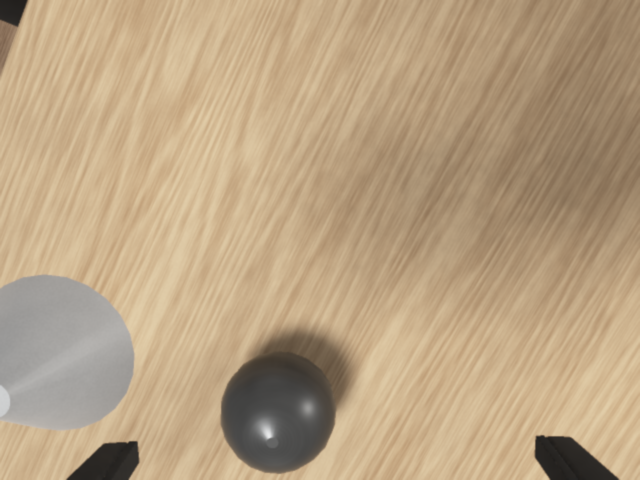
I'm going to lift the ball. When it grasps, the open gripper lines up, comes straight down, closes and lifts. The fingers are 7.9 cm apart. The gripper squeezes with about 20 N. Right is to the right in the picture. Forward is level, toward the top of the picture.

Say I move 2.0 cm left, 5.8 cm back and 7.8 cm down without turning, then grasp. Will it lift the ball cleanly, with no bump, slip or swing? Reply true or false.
false
